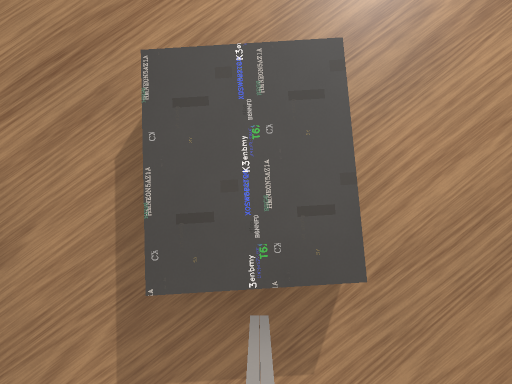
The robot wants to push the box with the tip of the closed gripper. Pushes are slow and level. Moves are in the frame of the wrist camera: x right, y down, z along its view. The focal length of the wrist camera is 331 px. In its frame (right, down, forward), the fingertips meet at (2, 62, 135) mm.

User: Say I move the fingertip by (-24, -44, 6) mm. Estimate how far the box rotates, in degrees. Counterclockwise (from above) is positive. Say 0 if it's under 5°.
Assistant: -18
